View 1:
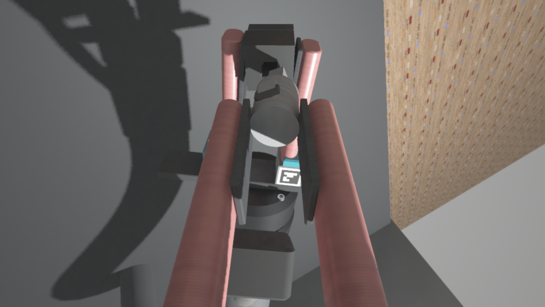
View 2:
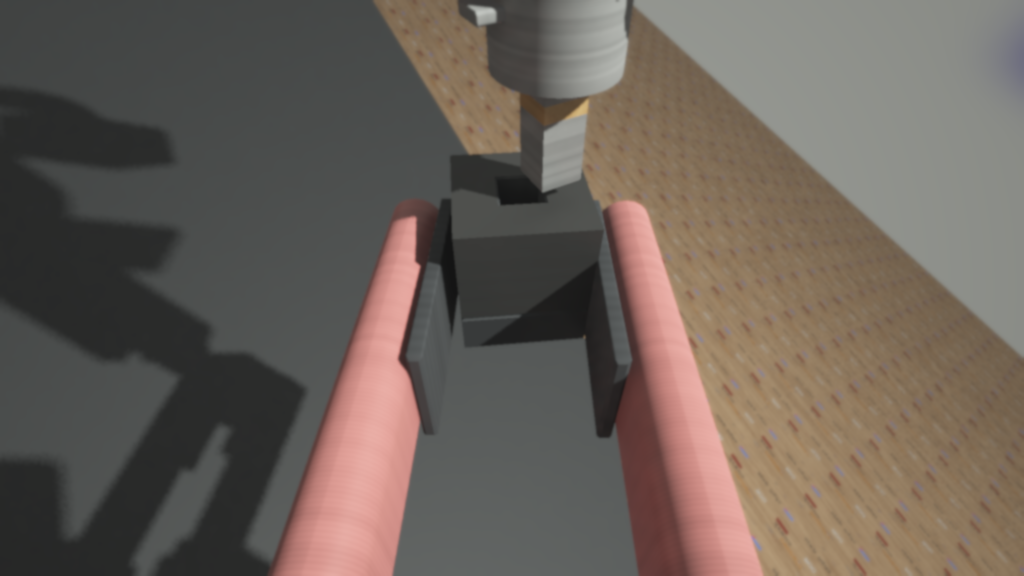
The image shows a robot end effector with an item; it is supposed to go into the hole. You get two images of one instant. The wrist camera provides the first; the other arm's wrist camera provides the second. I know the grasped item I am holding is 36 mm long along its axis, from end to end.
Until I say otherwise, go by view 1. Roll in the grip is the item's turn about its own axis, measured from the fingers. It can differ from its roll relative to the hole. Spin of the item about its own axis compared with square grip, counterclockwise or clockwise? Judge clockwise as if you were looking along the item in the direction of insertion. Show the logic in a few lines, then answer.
Across its tip, its midline runs from [272, 77] to [286, 72]
Square in the fingers, that would run from [271, 74] to [286, 75]
So it's rolled about 22° counterclockwise
Answer: counterclockwise
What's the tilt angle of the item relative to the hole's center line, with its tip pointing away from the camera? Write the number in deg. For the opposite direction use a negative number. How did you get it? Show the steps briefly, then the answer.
If it were straight, the item would be seen about 28° from end-on
It's seen about 28° from end-on
Its tail end leans 28 - 28 = 0°
Answer: 0
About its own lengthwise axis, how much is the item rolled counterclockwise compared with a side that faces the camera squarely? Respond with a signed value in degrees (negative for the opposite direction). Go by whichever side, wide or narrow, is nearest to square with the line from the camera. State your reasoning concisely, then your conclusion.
Across its tip, its midline runs from [272, 77] to [286, 72]
Square to the camera, that would run from [271, 74] to [286, 75]
So it's rolled about 26° counterclockwise
Answer: +26
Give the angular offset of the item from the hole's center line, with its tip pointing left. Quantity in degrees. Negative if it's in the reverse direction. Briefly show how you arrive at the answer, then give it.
Tip at [279, 74]
30 mm back along its center line: [275, 116]
If it were straight, that would be at [277, 116]
The difference has a component of 2.3 px left
At about 2.84 px/mm, that's 2.3 / 2.84 = 0.8 mm
Its tail end leans asin(0.8 / 30) = 2° that way, so its tip points right
Answer: -2
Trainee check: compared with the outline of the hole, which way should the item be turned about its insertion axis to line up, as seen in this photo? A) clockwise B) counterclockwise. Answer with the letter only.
A
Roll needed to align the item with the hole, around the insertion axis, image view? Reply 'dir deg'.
cw 22
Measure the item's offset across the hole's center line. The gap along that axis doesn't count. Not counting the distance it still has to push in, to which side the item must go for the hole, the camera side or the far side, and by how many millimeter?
To the camera side, 0.7 mm.
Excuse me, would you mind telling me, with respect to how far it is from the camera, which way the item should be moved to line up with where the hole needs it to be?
Nearer the camera
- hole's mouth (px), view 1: [269, 69]
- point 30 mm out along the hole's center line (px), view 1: [265, 109]
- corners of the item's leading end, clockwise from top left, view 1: [269, 70], [283, 65], [288, 78], [274, 83]
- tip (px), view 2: [550, 175]
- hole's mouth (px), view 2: [520, 189]
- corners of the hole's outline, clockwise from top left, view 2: [496, 177], [539, 175], [545, 201], [500, 204]
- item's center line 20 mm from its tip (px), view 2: [556, 32]
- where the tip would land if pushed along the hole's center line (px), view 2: [548, 191]
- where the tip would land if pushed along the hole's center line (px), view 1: [279, 71]
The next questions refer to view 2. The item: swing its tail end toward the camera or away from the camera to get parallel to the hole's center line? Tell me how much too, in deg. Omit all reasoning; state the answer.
0 deg
